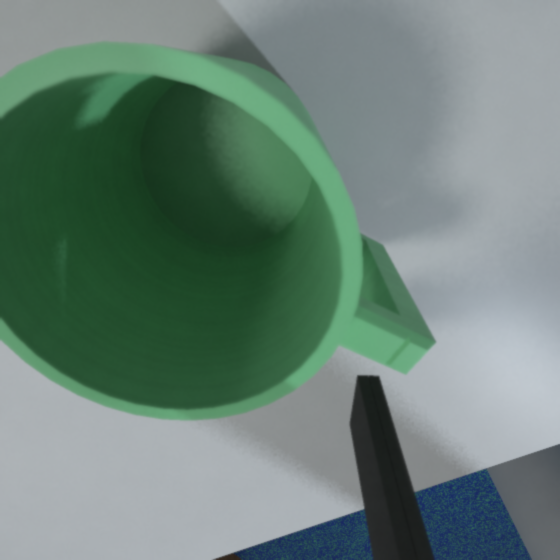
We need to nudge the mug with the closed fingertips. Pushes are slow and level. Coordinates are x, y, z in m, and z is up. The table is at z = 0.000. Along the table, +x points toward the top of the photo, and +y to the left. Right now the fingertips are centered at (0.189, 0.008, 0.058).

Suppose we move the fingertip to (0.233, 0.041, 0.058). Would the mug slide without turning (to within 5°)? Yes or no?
Yes
